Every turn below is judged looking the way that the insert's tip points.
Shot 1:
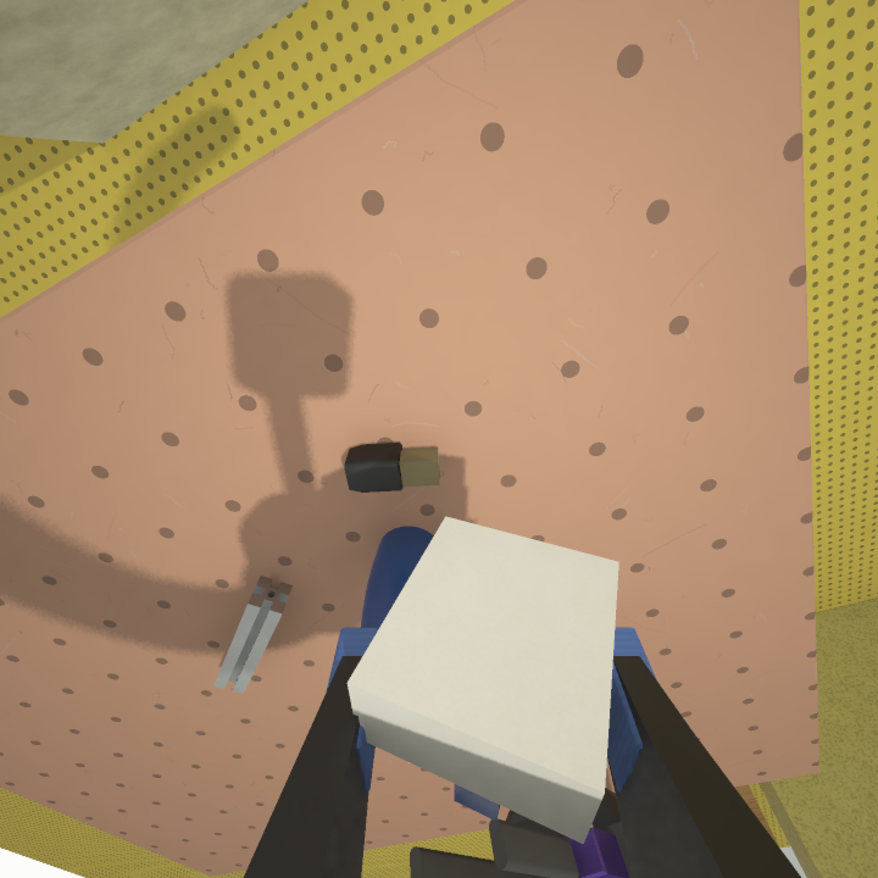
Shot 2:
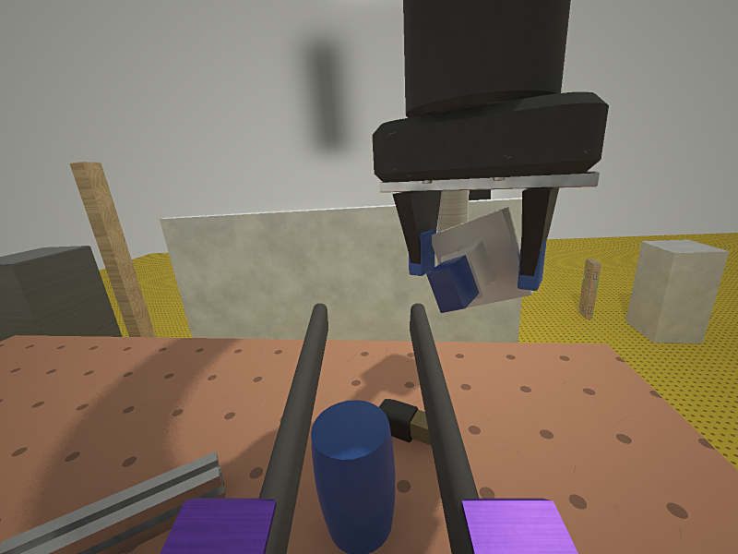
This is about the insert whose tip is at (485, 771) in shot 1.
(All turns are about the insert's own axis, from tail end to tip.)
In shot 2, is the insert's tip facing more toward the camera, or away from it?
toward
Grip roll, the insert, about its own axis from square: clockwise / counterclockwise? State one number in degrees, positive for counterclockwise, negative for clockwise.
-22
